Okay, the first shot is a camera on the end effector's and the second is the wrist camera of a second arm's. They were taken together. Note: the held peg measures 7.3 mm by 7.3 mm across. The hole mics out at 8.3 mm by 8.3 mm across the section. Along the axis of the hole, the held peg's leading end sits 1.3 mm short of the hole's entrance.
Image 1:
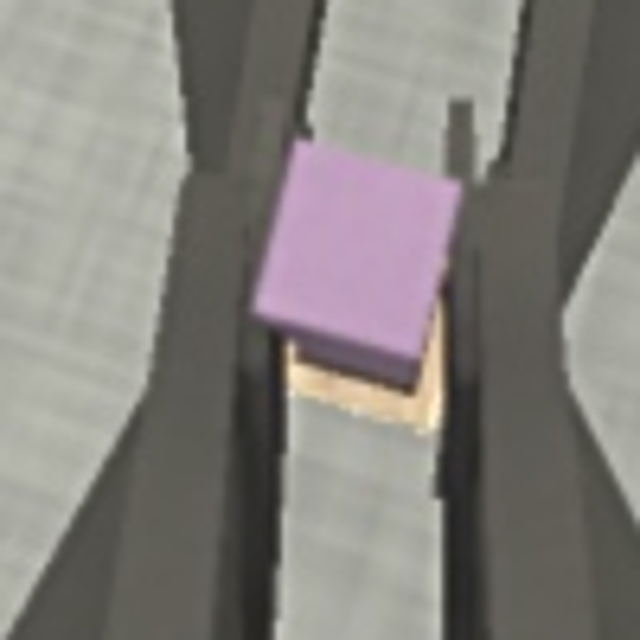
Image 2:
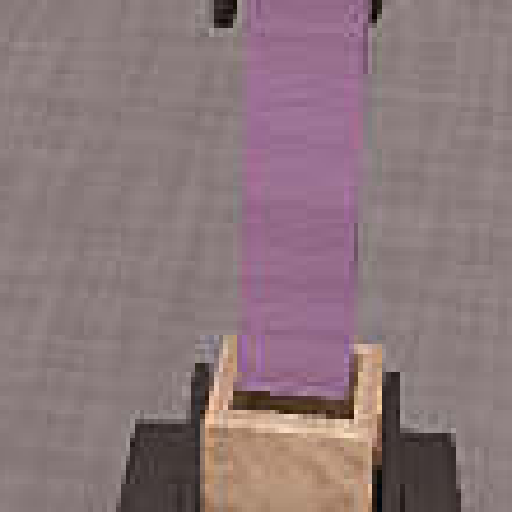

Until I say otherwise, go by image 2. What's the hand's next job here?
It's lined up and straight, so slide it straight in.

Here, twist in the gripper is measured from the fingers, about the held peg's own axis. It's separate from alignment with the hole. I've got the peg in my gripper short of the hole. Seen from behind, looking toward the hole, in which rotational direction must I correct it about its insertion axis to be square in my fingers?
Counter-clockwise

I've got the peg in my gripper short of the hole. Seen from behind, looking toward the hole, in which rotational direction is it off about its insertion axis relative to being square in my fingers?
Clockwise

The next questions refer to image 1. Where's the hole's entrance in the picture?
[369, 313]

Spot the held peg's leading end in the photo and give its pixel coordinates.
[370, 311]

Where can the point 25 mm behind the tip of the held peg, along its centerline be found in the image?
[366, 291]

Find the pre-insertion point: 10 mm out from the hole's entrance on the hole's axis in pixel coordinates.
[368, 306]

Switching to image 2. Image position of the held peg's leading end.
[297, 364]

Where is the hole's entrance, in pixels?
[297, 380]

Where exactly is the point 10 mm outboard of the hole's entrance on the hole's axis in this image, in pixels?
[301, 249]

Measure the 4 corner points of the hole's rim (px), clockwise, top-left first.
[244, 342], [362, 352], [352, 420], [228, 408]

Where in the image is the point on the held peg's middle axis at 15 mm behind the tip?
[304, 164]

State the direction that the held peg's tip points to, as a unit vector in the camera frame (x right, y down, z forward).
[-0.02, 0.96, 0.29]

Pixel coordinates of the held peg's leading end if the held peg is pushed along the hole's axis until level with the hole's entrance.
[296, 380]

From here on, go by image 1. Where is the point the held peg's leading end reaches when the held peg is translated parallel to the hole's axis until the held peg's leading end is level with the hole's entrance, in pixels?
[370, 312]
